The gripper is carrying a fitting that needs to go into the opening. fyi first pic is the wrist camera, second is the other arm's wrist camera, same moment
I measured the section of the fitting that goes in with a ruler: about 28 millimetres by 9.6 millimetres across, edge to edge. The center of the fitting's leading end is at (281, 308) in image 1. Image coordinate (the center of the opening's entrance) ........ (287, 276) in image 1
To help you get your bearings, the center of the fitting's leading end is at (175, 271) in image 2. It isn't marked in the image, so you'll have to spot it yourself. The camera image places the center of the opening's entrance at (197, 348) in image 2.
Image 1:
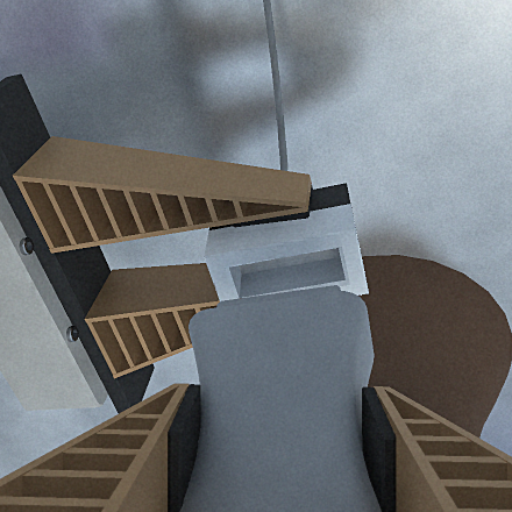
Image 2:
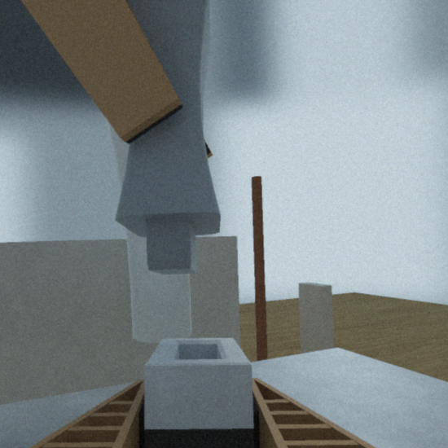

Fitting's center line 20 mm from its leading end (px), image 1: (281, 373)
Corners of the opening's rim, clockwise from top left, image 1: (228, 269), (338, 250), (346, 282), (238, 300)
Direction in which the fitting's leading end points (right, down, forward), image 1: [0.04, -0.45, 0.89]
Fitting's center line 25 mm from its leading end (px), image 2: (172, 174)
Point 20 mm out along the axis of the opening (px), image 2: (196, 266)
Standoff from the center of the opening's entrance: 18.6 mm
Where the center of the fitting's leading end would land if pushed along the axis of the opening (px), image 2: (176, 348)
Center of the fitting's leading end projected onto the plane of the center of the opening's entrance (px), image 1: (281, 260)
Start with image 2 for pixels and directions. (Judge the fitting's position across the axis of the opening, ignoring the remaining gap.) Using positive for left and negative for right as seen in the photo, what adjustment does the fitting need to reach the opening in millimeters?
-5.3 mm
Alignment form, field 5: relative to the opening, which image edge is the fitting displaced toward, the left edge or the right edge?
Left edge
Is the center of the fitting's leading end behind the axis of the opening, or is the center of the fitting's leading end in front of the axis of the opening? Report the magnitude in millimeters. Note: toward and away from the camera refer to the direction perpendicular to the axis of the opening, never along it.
0.1 mm in front
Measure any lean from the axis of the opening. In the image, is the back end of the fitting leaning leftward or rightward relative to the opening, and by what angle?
Leftward, 2°
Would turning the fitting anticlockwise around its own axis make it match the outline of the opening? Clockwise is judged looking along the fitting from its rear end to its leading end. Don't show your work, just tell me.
Yes
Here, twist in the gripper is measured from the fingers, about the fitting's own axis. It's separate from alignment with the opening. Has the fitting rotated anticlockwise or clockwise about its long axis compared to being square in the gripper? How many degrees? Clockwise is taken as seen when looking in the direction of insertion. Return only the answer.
10° anticlockwise
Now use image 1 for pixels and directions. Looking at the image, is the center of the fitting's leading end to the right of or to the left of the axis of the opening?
Left
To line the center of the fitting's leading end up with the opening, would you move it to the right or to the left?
Right
